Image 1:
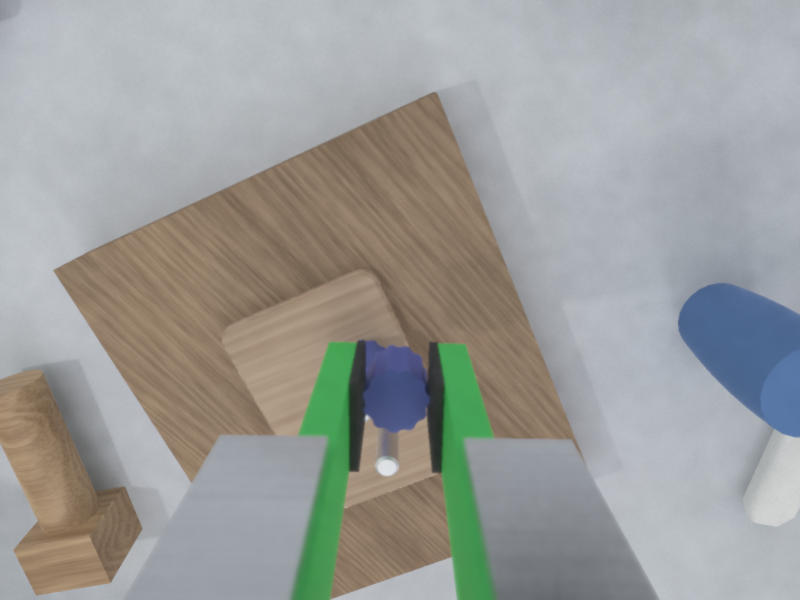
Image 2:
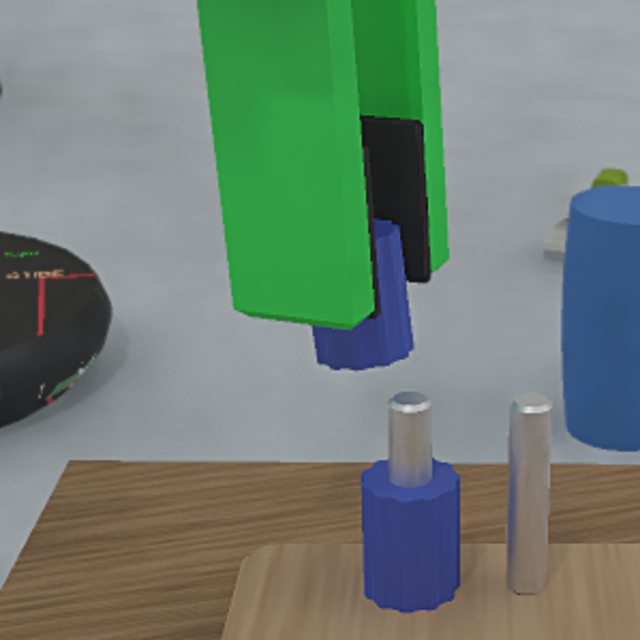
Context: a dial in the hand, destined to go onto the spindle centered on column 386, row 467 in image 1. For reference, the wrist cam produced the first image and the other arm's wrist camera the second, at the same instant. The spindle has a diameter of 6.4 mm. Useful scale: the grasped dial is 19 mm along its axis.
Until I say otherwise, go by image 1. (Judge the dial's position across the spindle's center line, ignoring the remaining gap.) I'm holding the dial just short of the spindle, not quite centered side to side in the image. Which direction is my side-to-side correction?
Leftward.

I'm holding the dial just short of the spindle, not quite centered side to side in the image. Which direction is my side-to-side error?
Rightward.

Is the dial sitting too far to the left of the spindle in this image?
No

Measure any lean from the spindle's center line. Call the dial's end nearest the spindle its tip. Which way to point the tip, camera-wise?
Toward the camera.

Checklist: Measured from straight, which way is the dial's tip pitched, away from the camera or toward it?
The tip is pitched 7° away from the camera.

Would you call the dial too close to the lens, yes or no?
Yes
